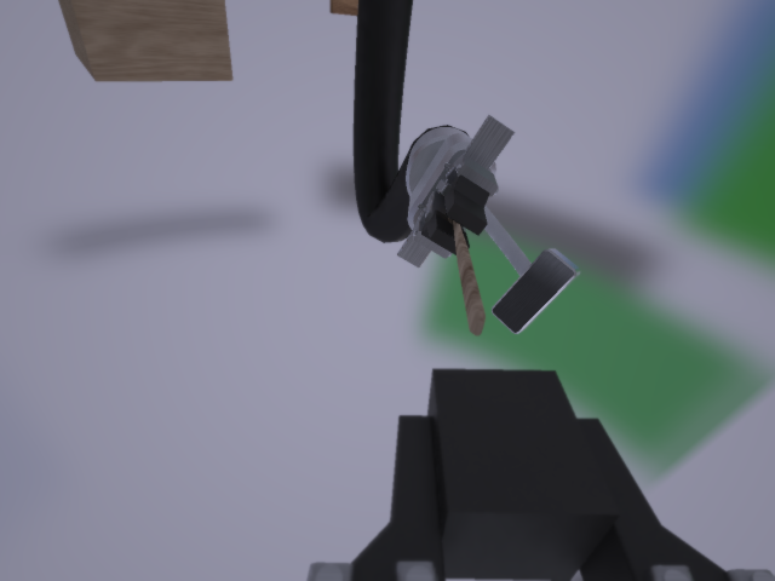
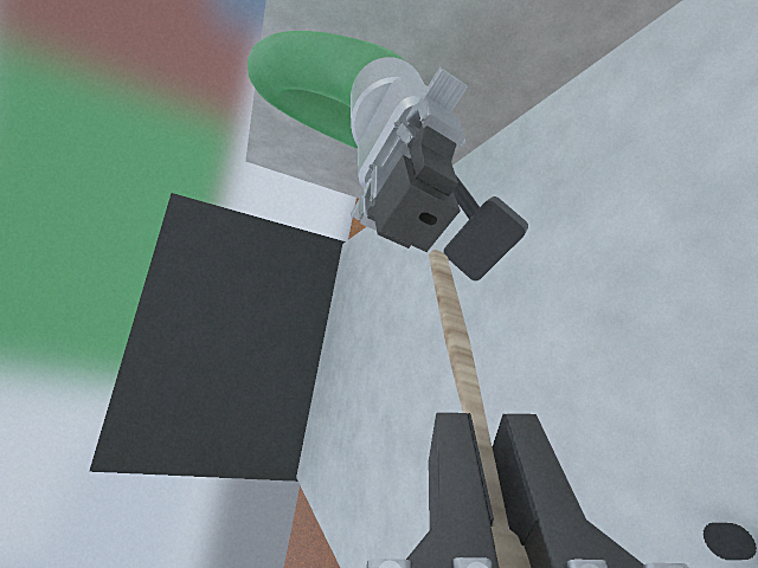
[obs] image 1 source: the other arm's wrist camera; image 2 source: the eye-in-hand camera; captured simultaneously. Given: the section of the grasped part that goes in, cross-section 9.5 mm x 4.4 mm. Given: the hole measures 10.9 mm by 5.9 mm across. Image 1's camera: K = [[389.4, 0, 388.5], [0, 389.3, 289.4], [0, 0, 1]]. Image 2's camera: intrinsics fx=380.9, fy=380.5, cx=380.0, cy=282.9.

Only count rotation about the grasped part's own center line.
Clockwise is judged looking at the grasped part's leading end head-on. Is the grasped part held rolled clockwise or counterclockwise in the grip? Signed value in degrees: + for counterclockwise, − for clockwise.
+21
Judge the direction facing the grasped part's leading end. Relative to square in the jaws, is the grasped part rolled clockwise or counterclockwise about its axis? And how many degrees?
Counterclockwise, 21°
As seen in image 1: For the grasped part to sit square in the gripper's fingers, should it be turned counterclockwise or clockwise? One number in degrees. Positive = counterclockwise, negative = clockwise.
-21
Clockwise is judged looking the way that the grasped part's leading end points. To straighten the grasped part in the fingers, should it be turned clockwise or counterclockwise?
Counterclockwise
